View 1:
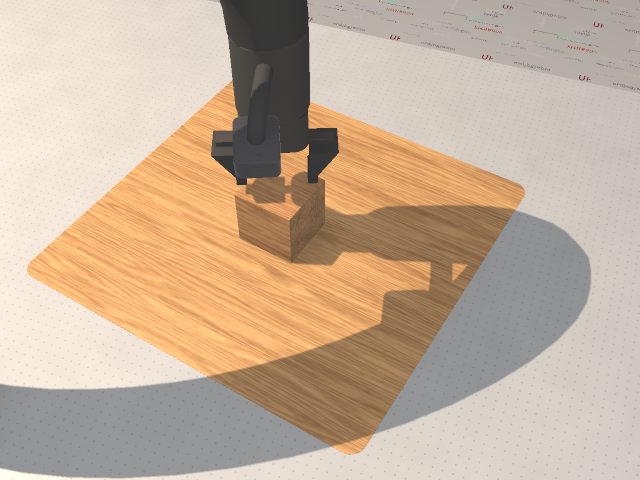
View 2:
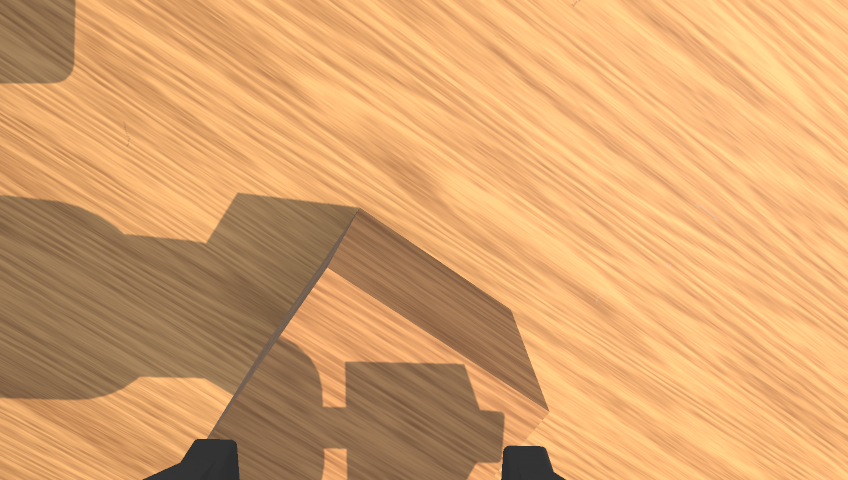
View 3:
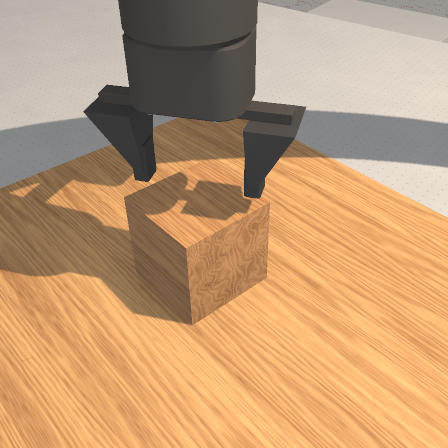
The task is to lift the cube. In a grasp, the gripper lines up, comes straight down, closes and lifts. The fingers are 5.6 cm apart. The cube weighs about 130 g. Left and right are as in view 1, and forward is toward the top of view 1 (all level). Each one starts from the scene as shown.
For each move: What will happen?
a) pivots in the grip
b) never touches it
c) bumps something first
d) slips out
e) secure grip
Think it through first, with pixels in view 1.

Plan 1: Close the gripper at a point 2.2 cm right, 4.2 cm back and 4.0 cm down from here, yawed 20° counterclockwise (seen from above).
Open fingertips: [272, 250] and [329, 233]
Their height above the table: 3.2 cm
Way in: clear.
The fingers overlap it by 2.7 cm from their tips.
They meet a corner or a slope.
That's too steep for friction to hold.
Answer: d

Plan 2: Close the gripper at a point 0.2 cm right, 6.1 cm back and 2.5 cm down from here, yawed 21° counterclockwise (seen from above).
Open fingertips: [248, 256] and [307, 237]
Their height above the table: 4.7 cm
Way in: clear.
Between the pads: nothing. They close 0.9 cm to the side of it.
Answer: b
